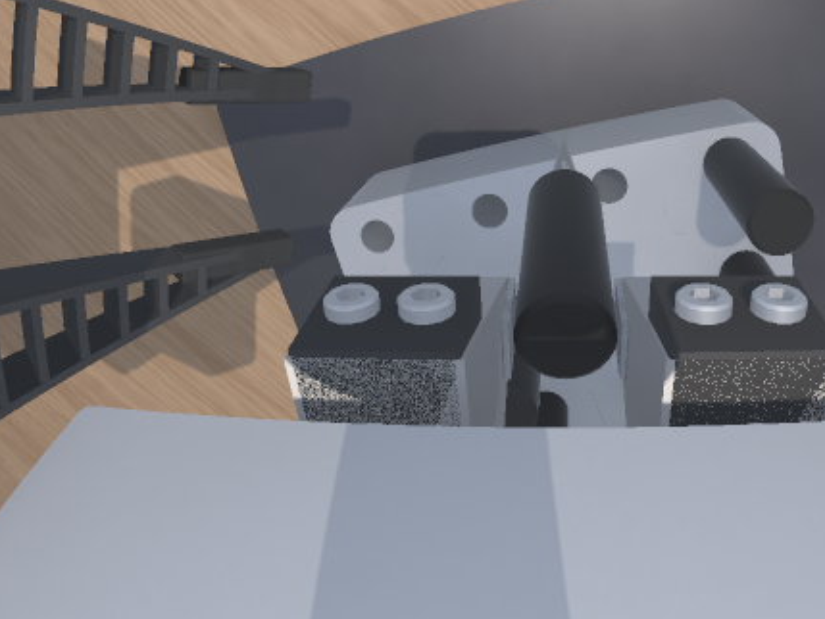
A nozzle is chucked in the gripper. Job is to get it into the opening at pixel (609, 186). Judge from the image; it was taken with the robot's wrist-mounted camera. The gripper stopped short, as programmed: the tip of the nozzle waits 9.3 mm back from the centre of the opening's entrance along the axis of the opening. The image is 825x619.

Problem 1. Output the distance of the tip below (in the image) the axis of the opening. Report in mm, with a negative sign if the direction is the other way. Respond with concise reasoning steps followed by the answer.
Tip at (564, 144), opening at (609, 186)
Gap along the axis ≈ 9.3 mm
Pushed straight in, it lands at (564, 137)
Its miss has a component of 48.3 px toward the top of the picture
Scale that way ≈ 3.32 px/mm
Offset = 48.3 / 3.32 = 14.5 mm
Final answer: -14.5
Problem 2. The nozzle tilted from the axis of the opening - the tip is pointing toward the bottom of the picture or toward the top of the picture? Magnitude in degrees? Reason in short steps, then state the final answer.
Tip at (564, 144)
50 mm back along its center line: (564, 221)
If it were straight, that would be at (563, 199)
The difference has a component of 22.3 px toward the bottom of the picture
At about 4.58 px/mm, that's 22.3 / 4.58 = 4.9 mm
Its rear end leans asin(4.9 / 50) = 6° that way, so its tip points toward the top of the picture
Final answer: Up, 6 degrees
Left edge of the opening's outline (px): (590, 185)
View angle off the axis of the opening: 17 degrees
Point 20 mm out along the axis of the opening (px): (613, 207)
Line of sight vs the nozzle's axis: 19 degrees
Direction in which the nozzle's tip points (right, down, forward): [0.00, -0.51, 0.86]
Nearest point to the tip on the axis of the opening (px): (611, 195)
